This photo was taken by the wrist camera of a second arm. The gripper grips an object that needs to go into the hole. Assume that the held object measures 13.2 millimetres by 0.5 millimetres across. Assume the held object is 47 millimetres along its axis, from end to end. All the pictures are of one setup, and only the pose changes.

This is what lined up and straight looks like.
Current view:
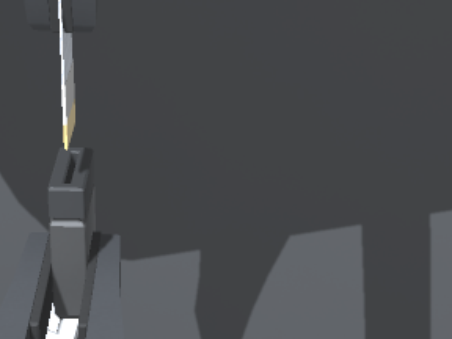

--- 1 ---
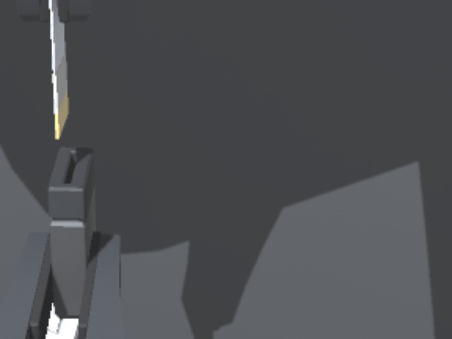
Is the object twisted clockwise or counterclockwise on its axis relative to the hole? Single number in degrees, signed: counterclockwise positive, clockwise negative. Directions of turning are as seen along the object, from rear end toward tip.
-1

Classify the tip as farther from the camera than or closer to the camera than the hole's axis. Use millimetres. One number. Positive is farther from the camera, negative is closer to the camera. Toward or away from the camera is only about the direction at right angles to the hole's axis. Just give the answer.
+3

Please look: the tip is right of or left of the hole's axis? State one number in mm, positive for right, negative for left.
-1

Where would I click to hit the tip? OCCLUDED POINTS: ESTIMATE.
(62, 125)

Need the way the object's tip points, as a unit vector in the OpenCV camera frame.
[-0.05, 0.85, 0.52]

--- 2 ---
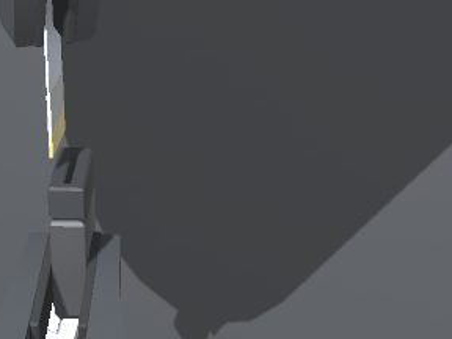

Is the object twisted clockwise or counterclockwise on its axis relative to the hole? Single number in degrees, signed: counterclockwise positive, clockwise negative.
-3

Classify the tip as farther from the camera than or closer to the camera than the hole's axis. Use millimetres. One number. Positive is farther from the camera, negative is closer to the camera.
+4

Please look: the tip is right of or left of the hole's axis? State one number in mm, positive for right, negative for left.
-2

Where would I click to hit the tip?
(57, 143)

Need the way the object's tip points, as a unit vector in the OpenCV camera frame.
[-0.05, 0.84, 0.53]

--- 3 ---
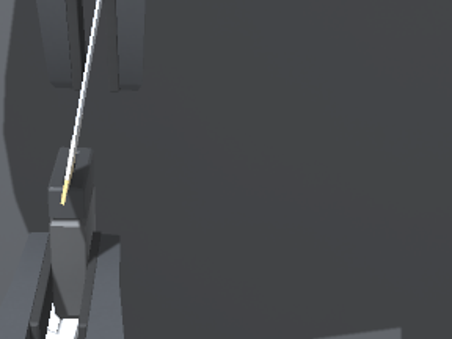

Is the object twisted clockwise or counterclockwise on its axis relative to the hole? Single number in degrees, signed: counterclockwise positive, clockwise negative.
0

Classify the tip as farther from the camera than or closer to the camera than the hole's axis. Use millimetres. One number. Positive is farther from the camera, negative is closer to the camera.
-9

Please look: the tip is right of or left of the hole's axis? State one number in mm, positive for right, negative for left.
-1

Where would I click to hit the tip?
(66, 187)

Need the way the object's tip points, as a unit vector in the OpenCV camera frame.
[-0.25, 0.83, 0.51]

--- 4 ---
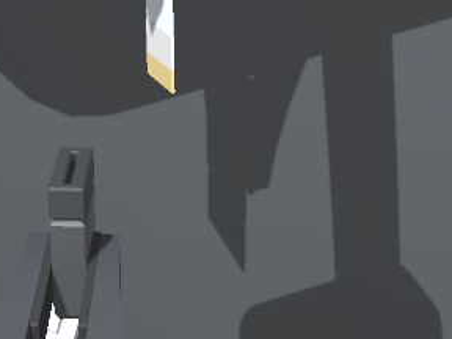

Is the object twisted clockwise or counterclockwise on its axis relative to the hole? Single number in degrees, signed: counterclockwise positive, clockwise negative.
+22

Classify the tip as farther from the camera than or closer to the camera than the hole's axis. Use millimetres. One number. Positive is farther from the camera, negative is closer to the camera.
+28

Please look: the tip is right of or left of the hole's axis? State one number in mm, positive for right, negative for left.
+16

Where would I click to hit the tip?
(160, 82)

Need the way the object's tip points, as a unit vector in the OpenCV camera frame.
[-0.03, 0.84, 0.54]

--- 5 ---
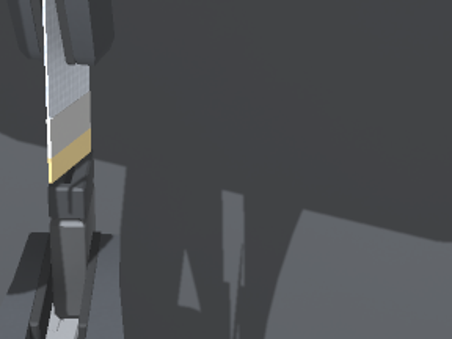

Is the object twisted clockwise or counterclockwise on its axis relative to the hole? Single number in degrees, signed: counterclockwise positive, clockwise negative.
-21

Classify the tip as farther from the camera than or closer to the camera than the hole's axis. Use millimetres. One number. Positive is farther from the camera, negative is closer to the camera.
-9

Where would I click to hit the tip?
(70, 166)

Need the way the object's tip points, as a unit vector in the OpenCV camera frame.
[-0.08, 0.81, 0.58]

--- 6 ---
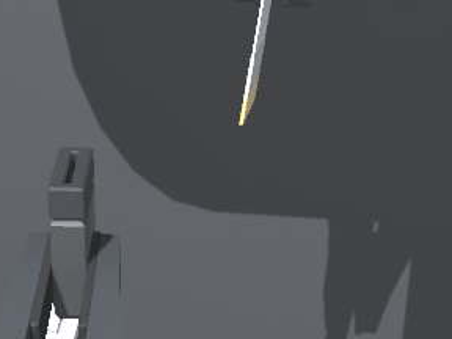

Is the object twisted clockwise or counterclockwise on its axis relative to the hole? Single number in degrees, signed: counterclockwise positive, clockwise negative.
-10

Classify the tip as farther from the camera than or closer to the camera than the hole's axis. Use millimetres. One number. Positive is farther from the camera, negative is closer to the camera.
-6

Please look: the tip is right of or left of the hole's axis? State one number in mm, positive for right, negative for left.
+28

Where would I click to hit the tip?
(247, 111)

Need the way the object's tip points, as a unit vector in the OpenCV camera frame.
[-0.17, 0.83, 0.53]
